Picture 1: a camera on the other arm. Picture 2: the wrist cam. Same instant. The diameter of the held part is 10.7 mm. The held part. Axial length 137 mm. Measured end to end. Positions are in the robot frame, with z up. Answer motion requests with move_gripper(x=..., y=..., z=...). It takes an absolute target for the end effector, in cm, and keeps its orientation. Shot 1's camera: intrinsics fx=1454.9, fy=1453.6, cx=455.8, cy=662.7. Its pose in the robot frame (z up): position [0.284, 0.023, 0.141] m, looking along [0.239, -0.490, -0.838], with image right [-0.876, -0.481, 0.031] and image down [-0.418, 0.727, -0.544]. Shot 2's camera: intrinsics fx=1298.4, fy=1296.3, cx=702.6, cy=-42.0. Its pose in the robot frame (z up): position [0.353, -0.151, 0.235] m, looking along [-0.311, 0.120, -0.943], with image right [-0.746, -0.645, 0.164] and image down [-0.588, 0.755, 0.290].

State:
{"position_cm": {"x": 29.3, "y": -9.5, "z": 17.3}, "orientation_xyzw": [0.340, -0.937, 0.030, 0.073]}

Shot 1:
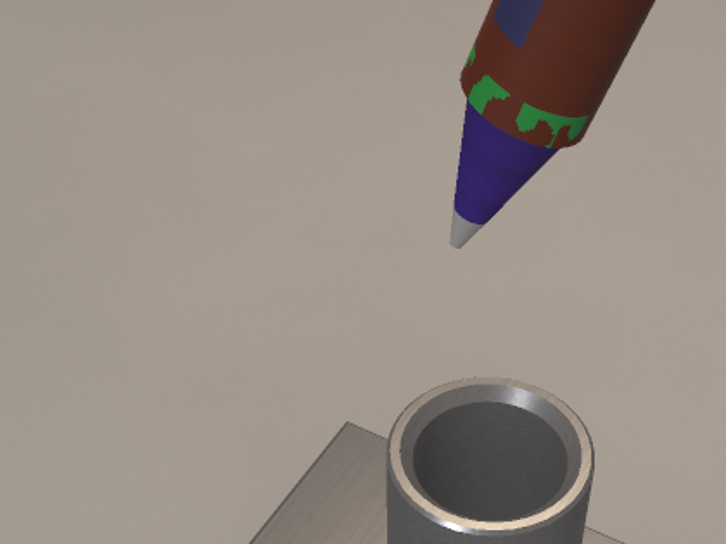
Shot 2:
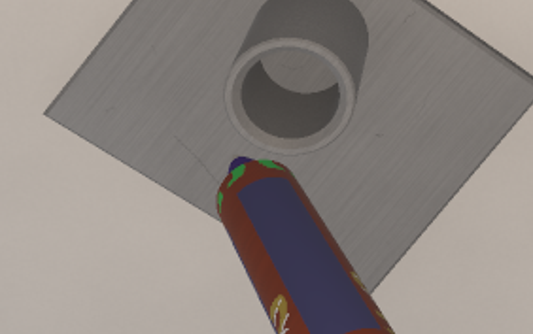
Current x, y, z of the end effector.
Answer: {"x": 29.3, "y": -9.5, "z": 17.3}
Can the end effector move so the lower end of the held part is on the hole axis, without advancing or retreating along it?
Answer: move_gripper(x=28.9, y=-9.6, z=17.3)
